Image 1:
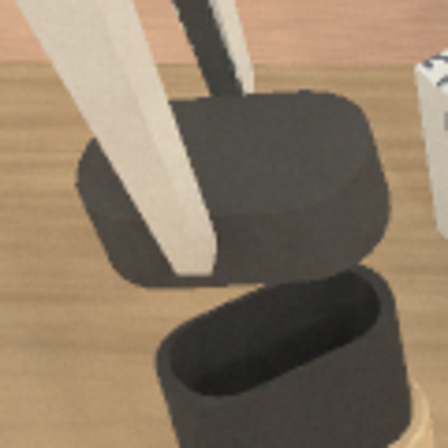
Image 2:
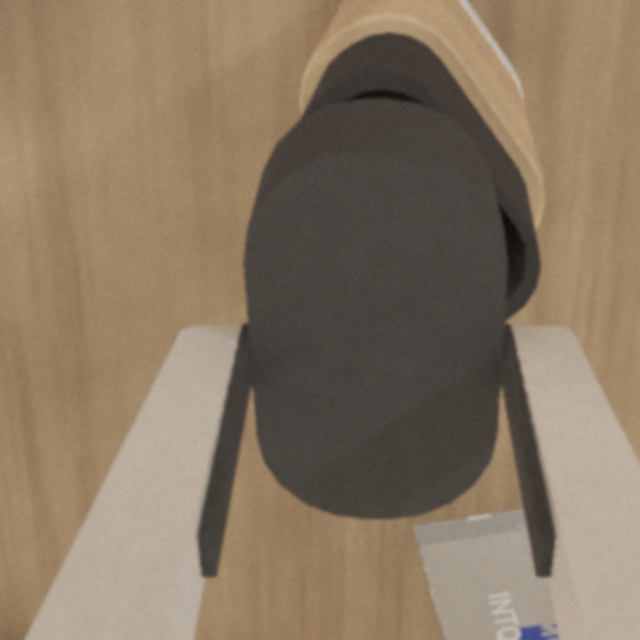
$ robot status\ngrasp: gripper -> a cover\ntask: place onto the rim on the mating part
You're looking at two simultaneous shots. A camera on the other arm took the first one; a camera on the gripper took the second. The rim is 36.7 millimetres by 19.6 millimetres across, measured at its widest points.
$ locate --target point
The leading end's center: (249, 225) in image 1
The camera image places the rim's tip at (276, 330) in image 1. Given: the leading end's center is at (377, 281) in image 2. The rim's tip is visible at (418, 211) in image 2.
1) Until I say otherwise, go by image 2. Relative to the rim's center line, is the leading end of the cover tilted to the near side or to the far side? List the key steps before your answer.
Leading end at (377, 281)
10 mm back along its center line: (376, 331)
If it were straight, that would be at (370, 324)
The difference has a component of 6.7 px to the far side
At about 9.1 px/mm, that's 6.7 / 9.1 = 0.7 mm
Its rear end leans asin(0.7 / 10) = 4° that way, so its leading end points to the near side
Final answer: near side

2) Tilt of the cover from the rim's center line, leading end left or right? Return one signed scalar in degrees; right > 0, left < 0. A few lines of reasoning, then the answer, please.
Leading end at (377, 281)
10 mm back along its center line: (376, 331)
If it were straight, that would be at (370, 324)
The difference has a component of 7.0 px right
At about 10.22 px/mm, that's 7.0 / 10.22 = 0.7 mm
Its rear end leans asin(0.7 / 10) = 4° that way, so its leading end points left
Final answer: -4

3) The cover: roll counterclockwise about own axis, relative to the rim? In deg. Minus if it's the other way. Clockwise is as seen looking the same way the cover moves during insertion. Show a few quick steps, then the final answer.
Across its leading end, its midline runs from (264, 282) to (489, 281)
Matched to the rim, that would run from (289, 338) to (470, 222)
So it's rolled about 36° clockwise
Final answer: -36

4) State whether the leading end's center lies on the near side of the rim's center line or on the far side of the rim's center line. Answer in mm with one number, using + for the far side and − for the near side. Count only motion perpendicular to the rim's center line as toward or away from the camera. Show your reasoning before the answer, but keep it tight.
Image 2: leading end at (377, 281), rim at (418, 211)
Image 1: leading end at (249, 225), rim at (276, 330)
Let g be the gap along the axis, d the offset away from image 2's camera, and s the offset to the right in image 2
s ≈ -3.7 mm
In image 2 it looks 7.8 mm out along the axis: 0.35 g + 0.93 d + 0.04 s = 7.8
In image 1 it looks 15.4 mm out along the axis: 0.72 g + 0.29 d - 0.63 s = 15.4
Solving: g = 17.3 mm, d = 2.0 mm
Final answer: 2.0

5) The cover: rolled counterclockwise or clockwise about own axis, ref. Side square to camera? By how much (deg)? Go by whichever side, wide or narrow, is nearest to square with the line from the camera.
1° counterclockwise

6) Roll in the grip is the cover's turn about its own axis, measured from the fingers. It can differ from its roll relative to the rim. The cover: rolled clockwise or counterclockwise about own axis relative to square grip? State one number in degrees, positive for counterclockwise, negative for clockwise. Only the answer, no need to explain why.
0
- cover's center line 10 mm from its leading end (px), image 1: (230, 174)
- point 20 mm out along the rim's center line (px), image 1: (252, 229)
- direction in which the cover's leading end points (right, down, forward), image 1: [0.13, 0.62, 0.77]
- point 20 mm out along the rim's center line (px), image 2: (412, 279)
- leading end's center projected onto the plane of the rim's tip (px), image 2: (386, 222)
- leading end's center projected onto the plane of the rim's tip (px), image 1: (269, 312)
